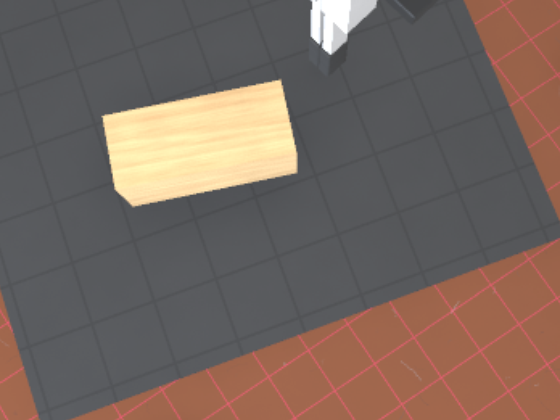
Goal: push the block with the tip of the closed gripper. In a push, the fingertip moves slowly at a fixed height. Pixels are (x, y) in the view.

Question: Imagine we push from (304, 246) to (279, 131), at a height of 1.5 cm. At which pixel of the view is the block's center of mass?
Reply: (204, 145)

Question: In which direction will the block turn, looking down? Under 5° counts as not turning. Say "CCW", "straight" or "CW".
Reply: CCW
